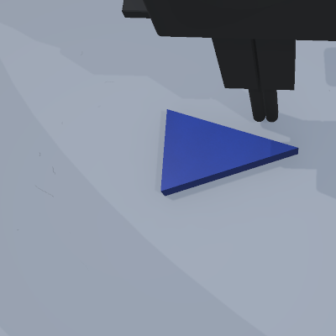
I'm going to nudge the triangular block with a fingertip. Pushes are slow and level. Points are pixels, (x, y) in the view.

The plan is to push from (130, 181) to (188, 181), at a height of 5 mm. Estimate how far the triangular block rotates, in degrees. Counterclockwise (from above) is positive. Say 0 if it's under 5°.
22
